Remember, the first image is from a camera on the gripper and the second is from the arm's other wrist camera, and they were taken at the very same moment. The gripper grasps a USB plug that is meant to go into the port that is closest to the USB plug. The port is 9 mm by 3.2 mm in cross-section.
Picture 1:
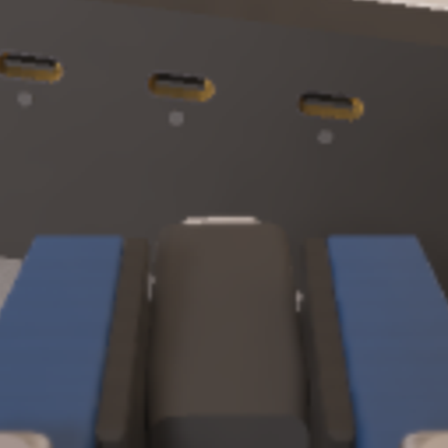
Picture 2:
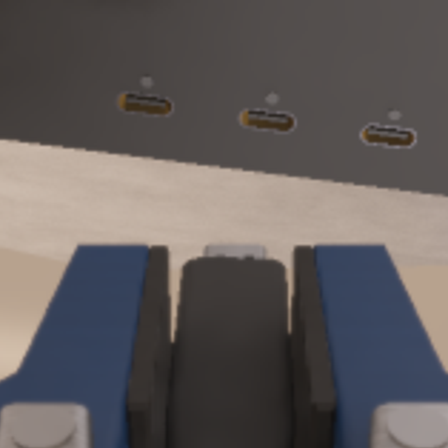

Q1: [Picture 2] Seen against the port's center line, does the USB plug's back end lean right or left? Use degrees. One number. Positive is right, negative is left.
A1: -0.1
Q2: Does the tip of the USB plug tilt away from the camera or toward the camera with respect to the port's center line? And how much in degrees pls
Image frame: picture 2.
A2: Away, 2.7°
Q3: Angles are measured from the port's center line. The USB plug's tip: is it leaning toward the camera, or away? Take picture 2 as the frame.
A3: away
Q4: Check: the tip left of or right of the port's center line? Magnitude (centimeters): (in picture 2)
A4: Left, 0.49 cm
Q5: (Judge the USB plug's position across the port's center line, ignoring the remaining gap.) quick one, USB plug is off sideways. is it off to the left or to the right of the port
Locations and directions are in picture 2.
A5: to the left
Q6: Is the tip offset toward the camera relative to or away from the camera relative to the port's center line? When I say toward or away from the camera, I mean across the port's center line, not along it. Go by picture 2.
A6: Toward
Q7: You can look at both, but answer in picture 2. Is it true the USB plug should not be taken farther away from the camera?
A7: No
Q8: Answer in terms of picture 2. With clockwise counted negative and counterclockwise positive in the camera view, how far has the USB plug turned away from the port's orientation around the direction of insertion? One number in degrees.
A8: +8.0°
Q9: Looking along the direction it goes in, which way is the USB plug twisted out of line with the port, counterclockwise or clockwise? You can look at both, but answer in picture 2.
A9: It's twisted 8.0° counterclockwise out of line.
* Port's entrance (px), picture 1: [180, 86]
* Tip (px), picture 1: [220, 227]
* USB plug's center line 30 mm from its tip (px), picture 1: [226, 394]
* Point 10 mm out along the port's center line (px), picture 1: [178, 109]
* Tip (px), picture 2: [235, 251]
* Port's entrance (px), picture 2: [267, 120]
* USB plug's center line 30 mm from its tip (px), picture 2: [230, 421]
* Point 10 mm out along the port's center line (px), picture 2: [268, 151]
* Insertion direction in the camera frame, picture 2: [0.02, -0.53, 0.85]
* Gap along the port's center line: 4.03 cm
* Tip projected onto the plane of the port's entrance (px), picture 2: [238, 102]
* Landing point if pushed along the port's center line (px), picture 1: [217, 110]
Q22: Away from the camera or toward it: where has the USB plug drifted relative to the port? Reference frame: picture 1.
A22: Away from it
